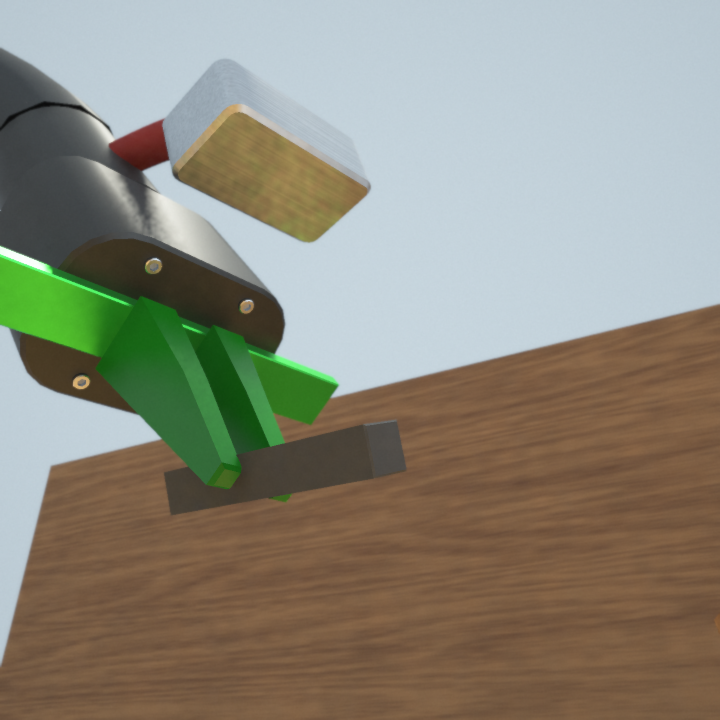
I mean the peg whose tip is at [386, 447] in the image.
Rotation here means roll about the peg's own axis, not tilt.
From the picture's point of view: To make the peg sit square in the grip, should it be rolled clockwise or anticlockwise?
Clockwise
